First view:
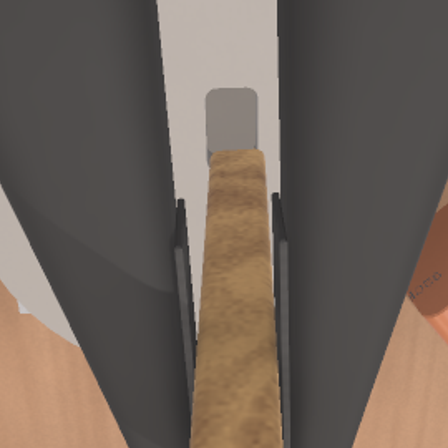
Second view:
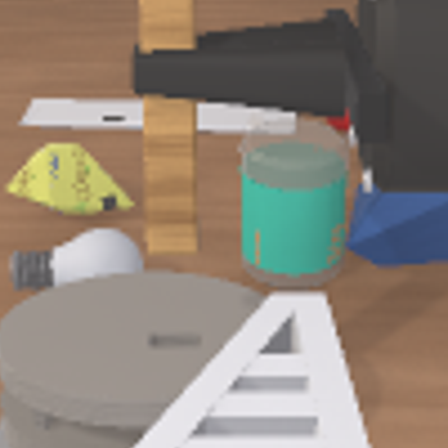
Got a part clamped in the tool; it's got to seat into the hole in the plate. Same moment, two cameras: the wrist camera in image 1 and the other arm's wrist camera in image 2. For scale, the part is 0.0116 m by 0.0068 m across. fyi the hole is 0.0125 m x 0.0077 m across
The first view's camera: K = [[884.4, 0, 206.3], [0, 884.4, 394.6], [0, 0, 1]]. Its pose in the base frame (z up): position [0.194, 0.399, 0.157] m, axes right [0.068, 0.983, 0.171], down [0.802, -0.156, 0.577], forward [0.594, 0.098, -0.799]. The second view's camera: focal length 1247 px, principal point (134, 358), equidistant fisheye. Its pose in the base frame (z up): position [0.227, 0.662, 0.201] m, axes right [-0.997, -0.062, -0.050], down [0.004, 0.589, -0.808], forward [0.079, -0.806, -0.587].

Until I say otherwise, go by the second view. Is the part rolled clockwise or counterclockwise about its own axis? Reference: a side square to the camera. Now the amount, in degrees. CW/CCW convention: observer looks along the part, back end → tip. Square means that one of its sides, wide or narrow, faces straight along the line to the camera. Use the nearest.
Can't tell exactly from this view: somewhere between 37.0 degrees clockwise and 5.0 degrees counterclockwise. I'd look again from closer, or from another side.
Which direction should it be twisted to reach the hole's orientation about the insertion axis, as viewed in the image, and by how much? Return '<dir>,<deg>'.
clockwise,2.1
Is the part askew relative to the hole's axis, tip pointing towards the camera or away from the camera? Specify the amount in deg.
towards, 1.9 degrees
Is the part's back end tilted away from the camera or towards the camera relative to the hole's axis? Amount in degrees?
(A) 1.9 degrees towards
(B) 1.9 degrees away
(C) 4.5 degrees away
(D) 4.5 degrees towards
B
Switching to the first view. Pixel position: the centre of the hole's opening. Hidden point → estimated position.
(231, 130)
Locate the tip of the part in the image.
(239, 191)
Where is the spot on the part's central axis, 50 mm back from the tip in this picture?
(239, 438)
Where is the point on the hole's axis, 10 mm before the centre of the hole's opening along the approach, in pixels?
(233, 155)
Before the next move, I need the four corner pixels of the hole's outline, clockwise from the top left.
(204, 88), (257, 87), (257, 170), (207, 171)
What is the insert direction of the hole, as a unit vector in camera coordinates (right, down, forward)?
[0.00, -0.59, 0.81]
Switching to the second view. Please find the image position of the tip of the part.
(173, 252)
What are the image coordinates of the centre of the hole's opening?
(174, 339)
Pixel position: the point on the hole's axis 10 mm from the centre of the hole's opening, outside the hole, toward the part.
(174, 301)
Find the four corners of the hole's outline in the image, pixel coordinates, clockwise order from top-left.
(150, 332), (202, 333), (200, 347), (147, 346)
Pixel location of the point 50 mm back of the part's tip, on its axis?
(168, 36)
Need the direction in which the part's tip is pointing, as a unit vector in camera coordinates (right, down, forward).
[0.03, 0.91, 0.41]
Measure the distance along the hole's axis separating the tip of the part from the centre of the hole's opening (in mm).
22.4 mm
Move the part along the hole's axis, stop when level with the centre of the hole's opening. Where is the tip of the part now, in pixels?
(174, 340)
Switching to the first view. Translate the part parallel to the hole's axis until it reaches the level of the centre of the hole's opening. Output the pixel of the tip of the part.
(234, 130)
